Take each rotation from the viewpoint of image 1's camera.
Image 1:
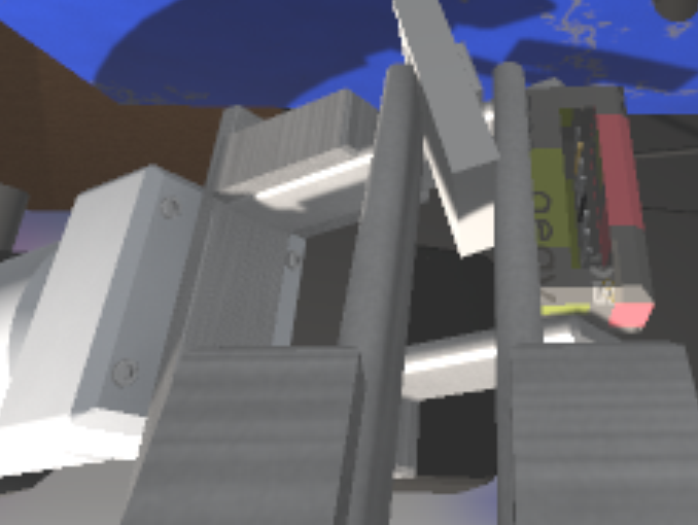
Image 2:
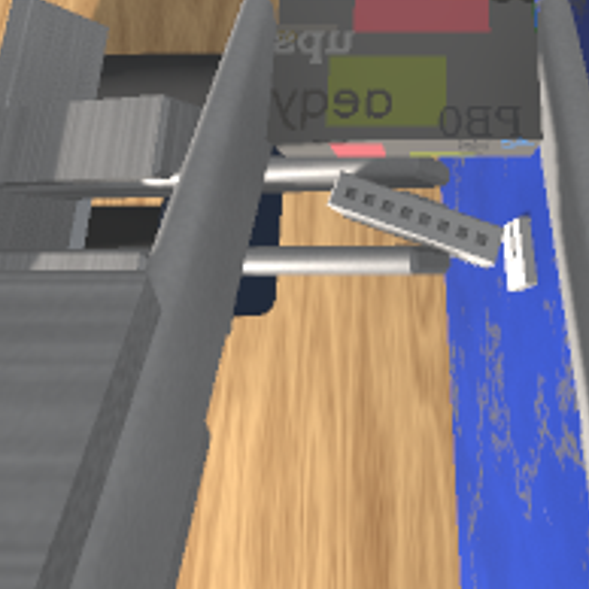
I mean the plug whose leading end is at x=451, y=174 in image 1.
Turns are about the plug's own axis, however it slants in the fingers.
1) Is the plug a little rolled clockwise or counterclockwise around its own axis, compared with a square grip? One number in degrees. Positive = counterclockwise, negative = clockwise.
+19
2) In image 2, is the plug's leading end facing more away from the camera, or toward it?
Toward
